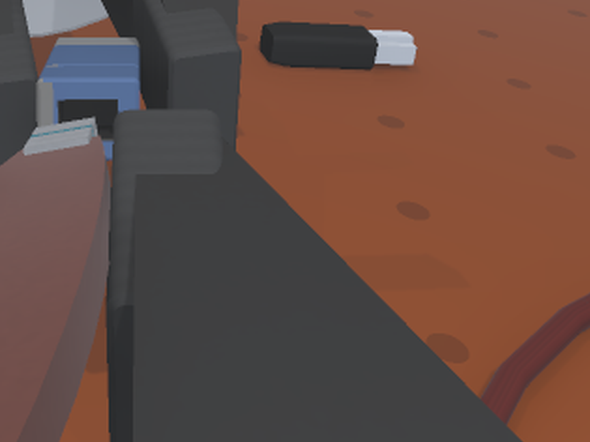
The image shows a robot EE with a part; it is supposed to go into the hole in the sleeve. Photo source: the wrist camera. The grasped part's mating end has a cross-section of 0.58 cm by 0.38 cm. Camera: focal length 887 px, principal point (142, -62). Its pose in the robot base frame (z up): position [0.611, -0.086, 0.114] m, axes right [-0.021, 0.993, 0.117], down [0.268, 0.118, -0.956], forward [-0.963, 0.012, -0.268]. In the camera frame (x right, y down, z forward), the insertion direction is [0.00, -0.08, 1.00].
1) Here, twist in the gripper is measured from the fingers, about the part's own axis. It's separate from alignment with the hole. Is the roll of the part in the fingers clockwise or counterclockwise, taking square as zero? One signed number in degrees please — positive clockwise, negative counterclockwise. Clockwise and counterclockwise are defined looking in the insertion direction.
-10
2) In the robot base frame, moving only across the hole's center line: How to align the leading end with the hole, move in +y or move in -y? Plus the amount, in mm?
1.3 mm +y
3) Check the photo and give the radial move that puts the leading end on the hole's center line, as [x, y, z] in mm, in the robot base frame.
[0.1, 1.3, -0.8]
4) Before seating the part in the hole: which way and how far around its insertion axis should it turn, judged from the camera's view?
clockwise 10°
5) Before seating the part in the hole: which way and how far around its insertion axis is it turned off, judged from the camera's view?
counterclockwise 10°
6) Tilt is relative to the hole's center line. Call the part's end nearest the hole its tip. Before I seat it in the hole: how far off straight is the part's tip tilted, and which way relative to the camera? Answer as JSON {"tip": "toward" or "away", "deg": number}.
{"tip": "away", "deg": 3}
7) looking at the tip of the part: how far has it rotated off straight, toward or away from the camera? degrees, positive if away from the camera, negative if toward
+3°
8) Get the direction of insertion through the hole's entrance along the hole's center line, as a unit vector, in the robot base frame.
[-0.98, 0.00, -0.19]
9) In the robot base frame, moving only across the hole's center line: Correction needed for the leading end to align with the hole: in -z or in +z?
-z
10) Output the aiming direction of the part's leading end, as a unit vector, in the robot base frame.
[-0.97, 0.04, -0.24]
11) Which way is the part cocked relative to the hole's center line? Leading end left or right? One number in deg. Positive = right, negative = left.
2
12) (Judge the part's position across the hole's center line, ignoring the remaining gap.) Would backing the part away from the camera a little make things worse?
No
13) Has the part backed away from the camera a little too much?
No
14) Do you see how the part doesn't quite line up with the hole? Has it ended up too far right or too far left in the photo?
It's ended up too far left.
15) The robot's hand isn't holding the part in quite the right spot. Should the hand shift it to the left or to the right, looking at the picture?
It should shift it to the right.
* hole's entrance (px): (88, 120)
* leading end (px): (69, 140)
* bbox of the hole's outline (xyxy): [59, 101, 116, 139]
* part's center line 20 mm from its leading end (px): (40, 208)
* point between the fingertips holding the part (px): (51, 192)
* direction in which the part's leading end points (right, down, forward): [0.03, -0.03, 1.00]
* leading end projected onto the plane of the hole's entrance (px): (76, 112)
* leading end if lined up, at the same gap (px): (82, 150)
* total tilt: 4 degrees
